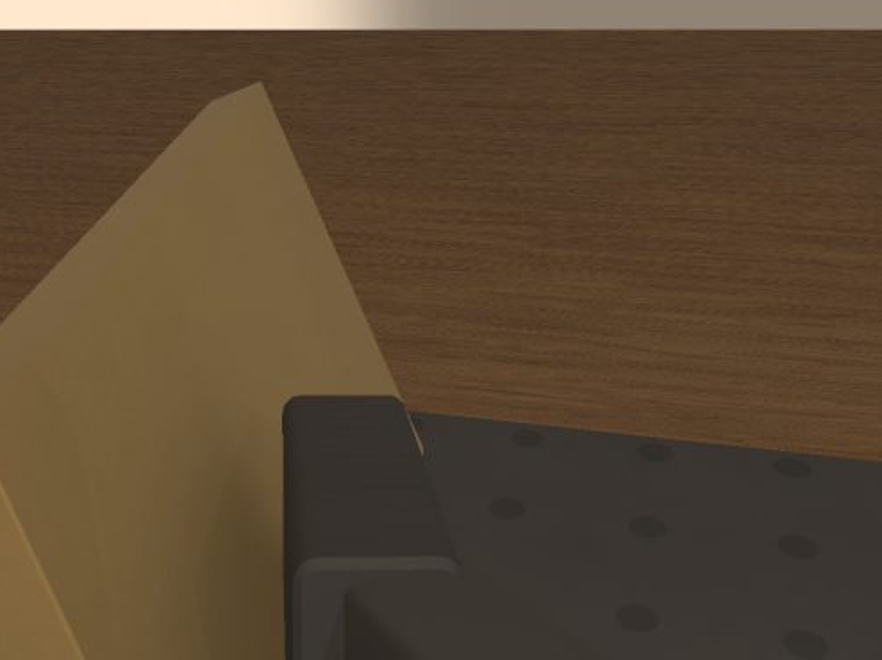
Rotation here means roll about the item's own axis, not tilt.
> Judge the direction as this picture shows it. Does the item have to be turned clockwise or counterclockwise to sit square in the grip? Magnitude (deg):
clockwise, 24°
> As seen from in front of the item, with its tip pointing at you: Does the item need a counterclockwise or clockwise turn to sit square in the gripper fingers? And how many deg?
counterclockwise, 24°
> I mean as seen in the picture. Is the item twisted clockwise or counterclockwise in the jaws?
counterclockwise
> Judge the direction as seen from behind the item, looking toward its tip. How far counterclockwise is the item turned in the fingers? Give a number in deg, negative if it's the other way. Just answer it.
24
